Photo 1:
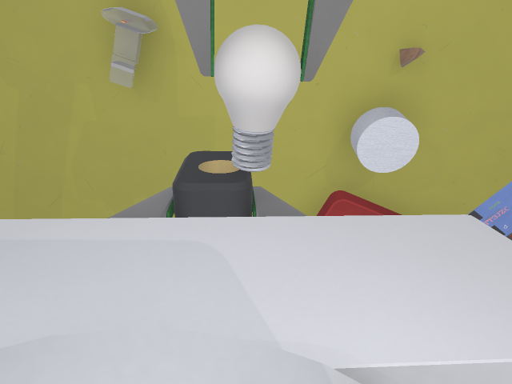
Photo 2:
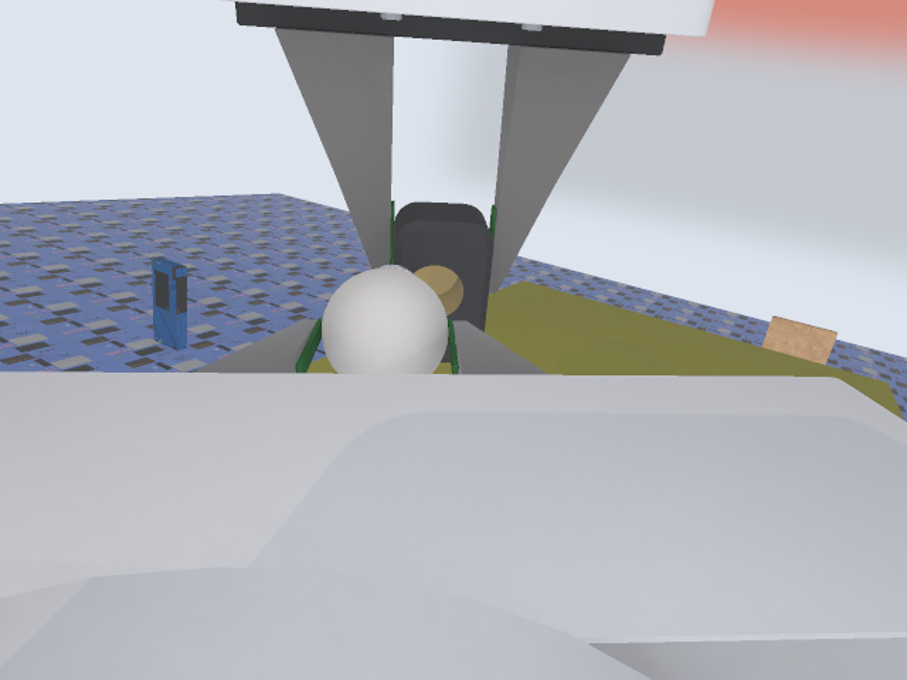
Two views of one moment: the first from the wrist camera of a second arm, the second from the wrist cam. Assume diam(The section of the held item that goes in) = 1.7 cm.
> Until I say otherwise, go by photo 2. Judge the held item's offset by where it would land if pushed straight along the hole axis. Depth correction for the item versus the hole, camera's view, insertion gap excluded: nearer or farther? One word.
farther
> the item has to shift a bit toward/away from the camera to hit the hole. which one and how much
away, 2.4 mm
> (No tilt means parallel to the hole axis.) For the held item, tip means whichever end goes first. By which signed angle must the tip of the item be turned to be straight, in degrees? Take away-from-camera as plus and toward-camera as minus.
-9°
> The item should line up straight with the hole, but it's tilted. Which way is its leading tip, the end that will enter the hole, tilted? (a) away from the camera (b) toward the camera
a
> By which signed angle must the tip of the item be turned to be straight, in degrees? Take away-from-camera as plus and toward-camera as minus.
-9°
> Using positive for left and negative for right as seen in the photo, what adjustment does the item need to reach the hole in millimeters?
-12.8 mm
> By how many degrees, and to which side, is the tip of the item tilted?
2° to the right
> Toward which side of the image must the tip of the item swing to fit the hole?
Left
